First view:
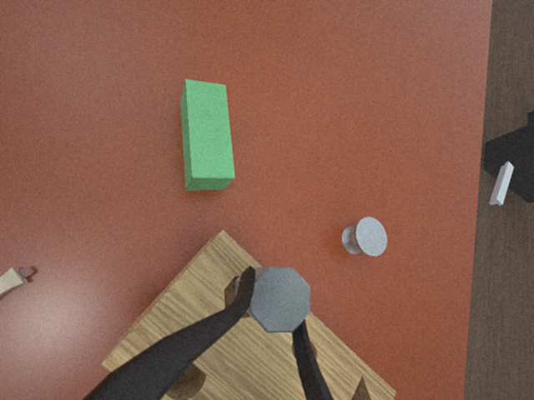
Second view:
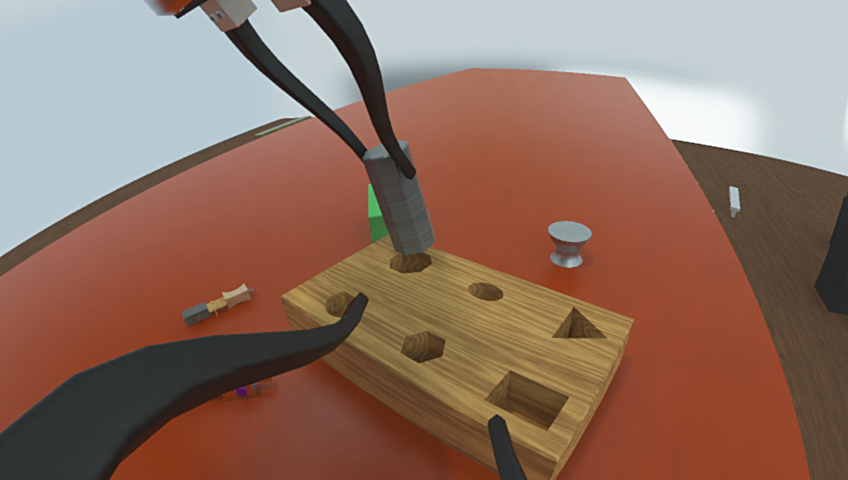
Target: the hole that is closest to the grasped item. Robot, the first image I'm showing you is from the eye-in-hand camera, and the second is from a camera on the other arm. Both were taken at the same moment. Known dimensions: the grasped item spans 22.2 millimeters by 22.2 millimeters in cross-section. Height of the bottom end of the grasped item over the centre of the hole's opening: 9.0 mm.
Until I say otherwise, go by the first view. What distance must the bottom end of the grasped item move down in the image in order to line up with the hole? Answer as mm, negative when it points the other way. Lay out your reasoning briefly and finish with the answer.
Leading end at [255, 289], hole at [244, 296]
Gap along the axis ≈ 9.0 mm
Pushed straight in, it lands at [250, 289]
Its miss has a component of 7.5 px up in the image
Scale that way ≈ 1.87 px/mm
Offset = 7.5 / 1.87 = 4.0 mm
Answer: +4.0

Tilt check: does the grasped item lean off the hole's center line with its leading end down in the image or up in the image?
Up

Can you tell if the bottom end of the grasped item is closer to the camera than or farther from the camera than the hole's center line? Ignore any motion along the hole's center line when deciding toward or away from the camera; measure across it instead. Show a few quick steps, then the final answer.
The first view: leading end at [255, 289], hole at [244, 296]
The second view: leading end at [415, 243], hole at [410, 261]
Let g be the gap along the axis, d the offset away from the first view's camera, and s the offset downward in the first view
s ≈ -4.0 mm
In the first view it looks 5.7 mm out along the axis: 0.32 g + 0.95 d + 0.03 s = 5.7
In the second view it looks 9.5 mm out along the axis: 0.85 g - 0.08 d - 0.52 s = 9.5
Solving: g = 9.0 mm, d = 3.1 mm
Answer: Farther

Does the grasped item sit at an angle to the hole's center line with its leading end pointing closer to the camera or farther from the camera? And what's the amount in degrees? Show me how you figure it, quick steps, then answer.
Leading end at [255, 289]
50 mm back along its center line: [277, 297]
If it were straight, that would be at [302, 291]
The difference has a component of 23.1 px closer to the camera
At about 2.36 px/mm, that's 23.1 / 2.36 = 9.8 mm
Its tail end leans asin(9.8 / 50) = 11° that way, so its leading end points farther from the camera
Answer: Farther, 11°
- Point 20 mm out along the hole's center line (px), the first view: [257, 297]
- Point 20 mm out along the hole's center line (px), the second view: [407, 228]
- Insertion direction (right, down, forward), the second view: [0.06, 0.88, 0.48]
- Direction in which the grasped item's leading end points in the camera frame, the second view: [0.26, 0.82, 0.50]
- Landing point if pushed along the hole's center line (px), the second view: [416, 257]

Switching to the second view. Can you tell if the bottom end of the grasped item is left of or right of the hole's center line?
Right

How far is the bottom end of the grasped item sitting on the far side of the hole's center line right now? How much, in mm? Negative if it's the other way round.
+3.5

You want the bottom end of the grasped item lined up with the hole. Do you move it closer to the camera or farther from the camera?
Closer
